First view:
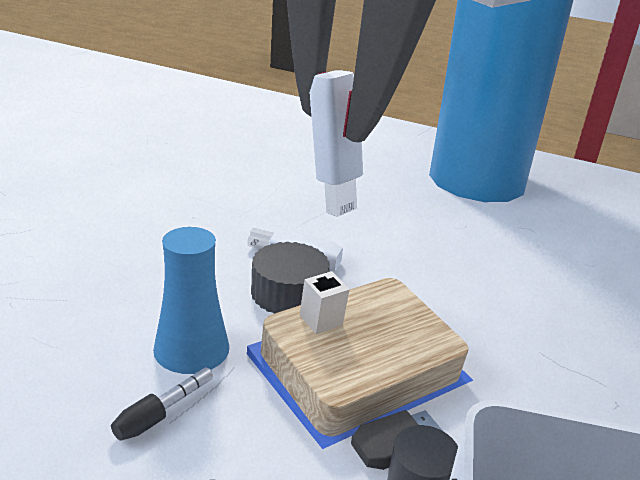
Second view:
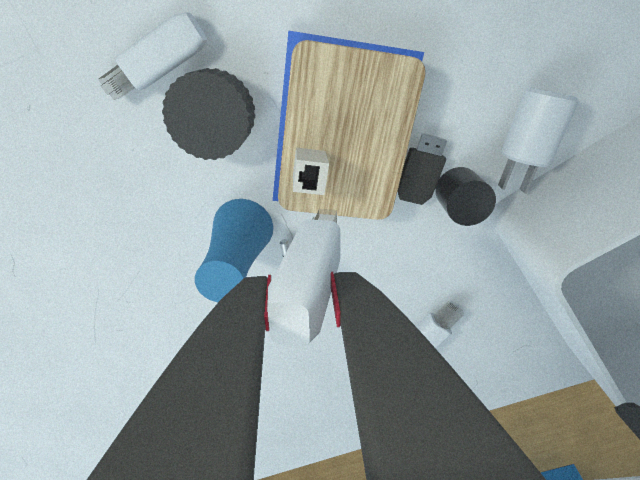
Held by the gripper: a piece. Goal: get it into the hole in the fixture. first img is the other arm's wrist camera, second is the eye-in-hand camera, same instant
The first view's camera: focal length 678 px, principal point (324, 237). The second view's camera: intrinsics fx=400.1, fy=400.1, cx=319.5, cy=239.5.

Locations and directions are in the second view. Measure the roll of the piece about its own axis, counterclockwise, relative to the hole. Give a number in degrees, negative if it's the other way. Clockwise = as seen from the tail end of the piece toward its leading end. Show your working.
Across its leading end, its midline runs from (316, 222) to (340, 224)
Matched to the hole, that would run from (316, 220) to (339, 225)
So it's rolled about 9° counterclockwise
=> 9
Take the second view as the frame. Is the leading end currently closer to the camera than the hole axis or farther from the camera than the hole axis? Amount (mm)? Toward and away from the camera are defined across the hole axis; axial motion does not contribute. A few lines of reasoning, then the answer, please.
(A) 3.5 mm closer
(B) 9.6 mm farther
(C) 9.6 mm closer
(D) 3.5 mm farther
The second view: leading end at (328, 223), hole at (310, 177)
The first view: leading end at (341, 211), hole at (327, 284)
Let g be the gap along the axis, d the offset away from the second view's camera, and s the offset to the right in the second view
s ≈ 3.8 mm
In the second view it looks 17.3 mm out along the axis: 0.32 g + 0.95 d - 0.03 s = 17.3
In the first view it looks 31.2 mm out along the axis: 0.78 g - 0.52 d - 0.34 s = 31.2
Solving: g = 44.0 mm, d = 3.5 mm
=> D
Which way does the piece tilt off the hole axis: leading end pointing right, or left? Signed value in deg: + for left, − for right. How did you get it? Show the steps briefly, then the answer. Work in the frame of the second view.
Leading end at (328, 223)
50 mm back along its center line: (295, 307)
If it were straight, that would be at (345, 305)
The difference has a component of 49.3 px left
At about 3.84 px/mm, that's 49.3 / 3.84 = 12.8 mm
Its tail end leans asin(12.8 / 50) = 15° that way, so its leading end points right
=> -15
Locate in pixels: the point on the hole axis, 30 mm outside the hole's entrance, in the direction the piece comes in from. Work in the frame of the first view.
(335, 231)
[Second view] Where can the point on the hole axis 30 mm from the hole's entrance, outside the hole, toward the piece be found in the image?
(314, 202)
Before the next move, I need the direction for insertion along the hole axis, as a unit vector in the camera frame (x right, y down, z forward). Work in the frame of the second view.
[-0.07, -0.46, 0.89]
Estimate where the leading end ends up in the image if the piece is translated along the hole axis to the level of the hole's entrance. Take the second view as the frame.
(320, 183)
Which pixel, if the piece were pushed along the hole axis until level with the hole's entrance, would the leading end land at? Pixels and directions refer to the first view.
(328, 291)
